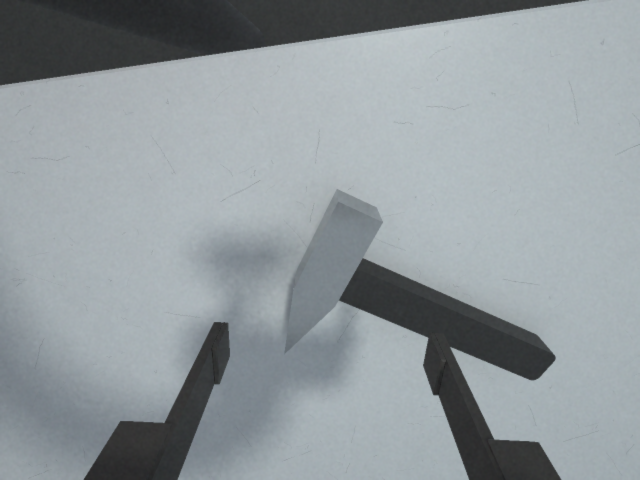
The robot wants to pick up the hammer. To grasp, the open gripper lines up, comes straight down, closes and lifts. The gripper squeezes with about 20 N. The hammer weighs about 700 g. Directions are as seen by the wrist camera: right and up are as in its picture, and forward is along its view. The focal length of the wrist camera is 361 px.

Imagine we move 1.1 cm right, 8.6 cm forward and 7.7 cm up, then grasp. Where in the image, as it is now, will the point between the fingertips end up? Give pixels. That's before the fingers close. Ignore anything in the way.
(343, 181)

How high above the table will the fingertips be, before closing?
1.1 cm

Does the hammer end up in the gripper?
No.

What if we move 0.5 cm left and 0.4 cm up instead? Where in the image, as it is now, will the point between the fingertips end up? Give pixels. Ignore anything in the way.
(314, 332)

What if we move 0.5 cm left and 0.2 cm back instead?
(315, 345)
